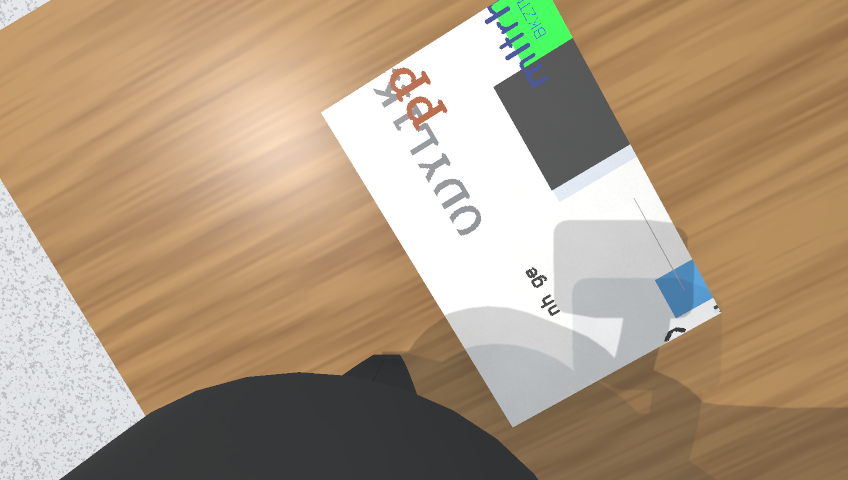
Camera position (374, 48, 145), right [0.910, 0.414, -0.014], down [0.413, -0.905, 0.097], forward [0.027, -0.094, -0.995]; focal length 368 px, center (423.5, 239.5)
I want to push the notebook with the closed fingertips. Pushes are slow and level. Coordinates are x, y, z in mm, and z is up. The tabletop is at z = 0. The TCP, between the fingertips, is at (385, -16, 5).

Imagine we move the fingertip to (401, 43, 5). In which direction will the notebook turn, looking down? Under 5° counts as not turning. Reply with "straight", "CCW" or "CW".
straight

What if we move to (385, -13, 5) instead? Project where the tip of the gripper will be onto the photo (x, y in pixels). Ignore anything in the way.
(390, 355)
